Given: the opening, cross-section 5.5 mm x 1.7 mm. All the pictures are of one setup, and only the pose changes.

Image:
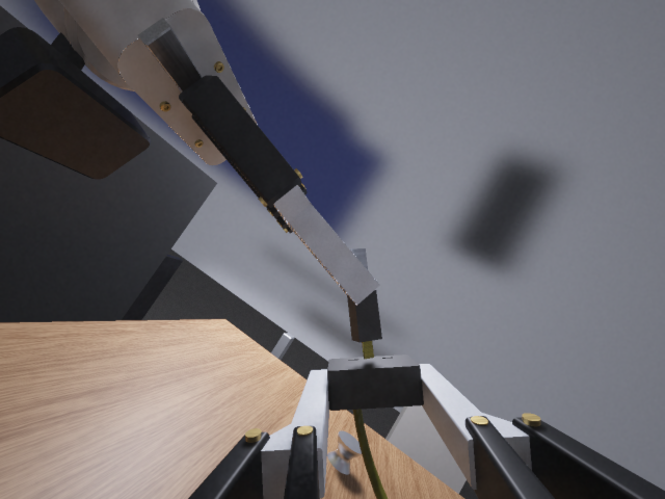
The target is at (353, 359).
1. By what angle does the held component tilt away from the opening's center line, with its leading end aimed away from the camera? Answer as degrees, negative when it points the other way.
0

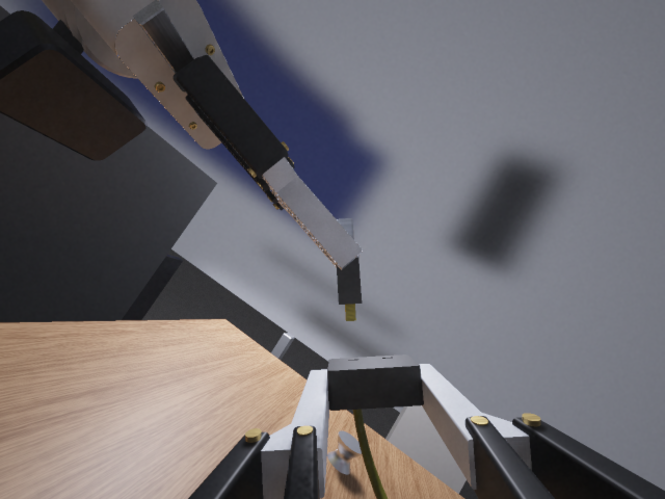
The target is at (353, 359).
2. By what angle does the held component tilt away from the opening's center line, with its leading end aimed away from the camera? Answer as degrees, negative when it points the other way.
0

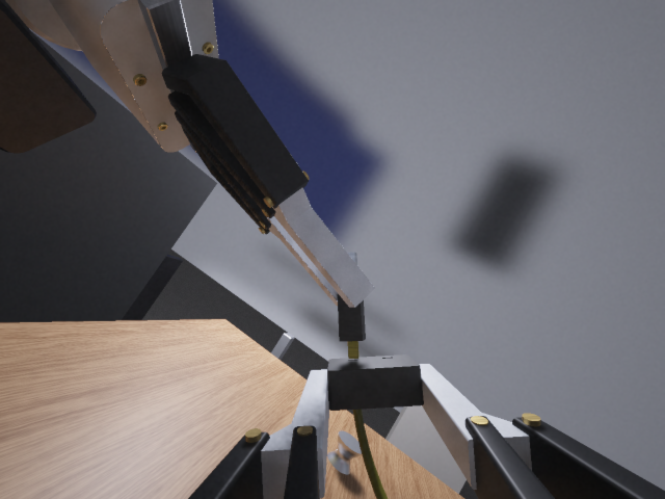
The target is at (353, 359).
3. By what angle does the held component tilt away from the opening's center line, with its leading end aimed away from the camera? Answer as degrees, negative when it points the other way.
-3

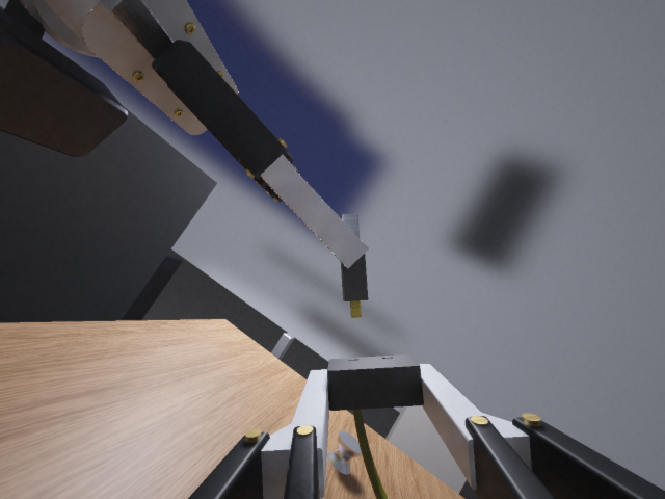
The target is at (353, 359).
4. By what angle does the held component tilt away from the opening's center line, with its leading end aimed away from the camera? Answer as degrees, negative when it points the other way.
2

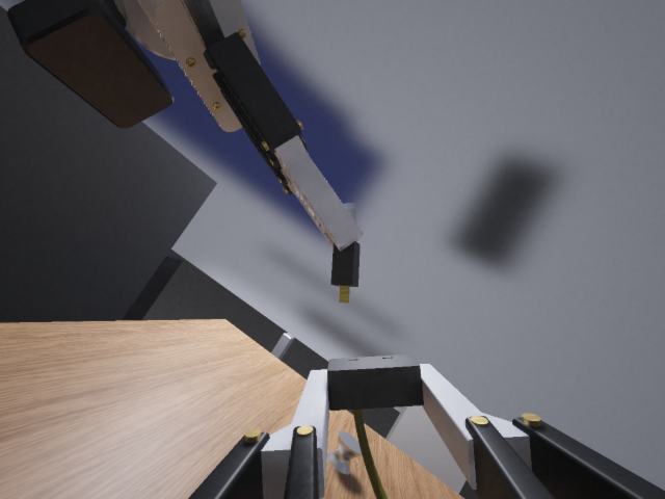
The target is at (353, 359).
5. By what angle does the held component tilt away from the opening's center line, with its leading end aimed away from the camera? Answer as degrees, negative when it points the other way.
-3

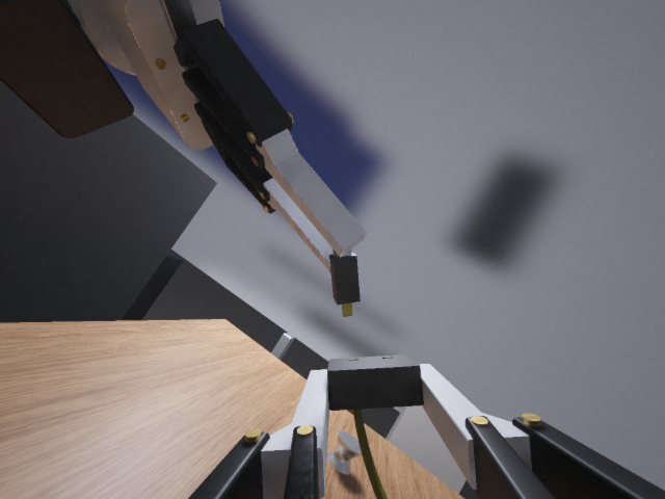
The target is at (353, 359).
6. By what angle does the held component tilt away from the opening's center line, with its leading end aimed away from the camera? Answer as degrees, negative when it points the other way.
19

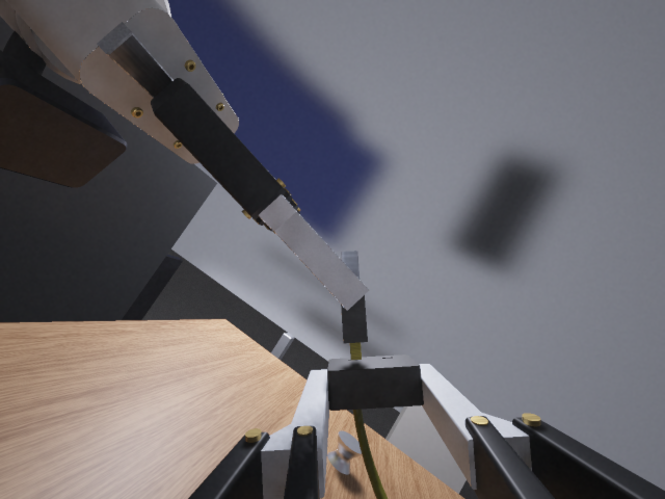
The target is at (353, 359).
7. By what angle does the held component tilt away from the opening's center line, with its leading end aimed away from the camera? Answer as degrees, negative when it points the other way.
0

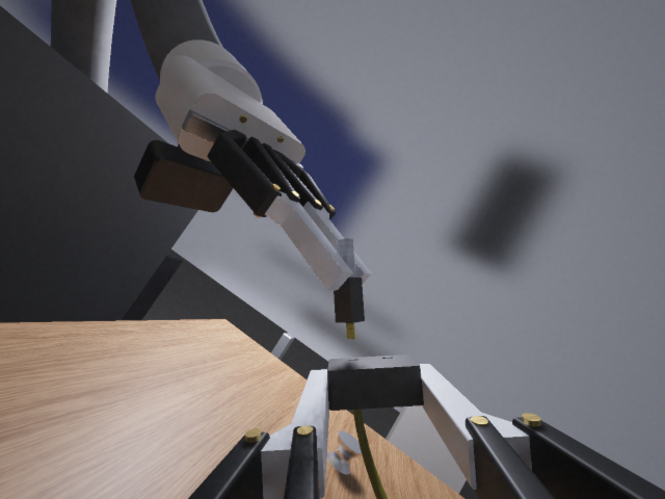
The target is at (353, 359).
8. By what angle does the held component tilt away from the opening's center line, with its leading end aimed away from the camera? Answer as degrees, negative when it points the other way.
0
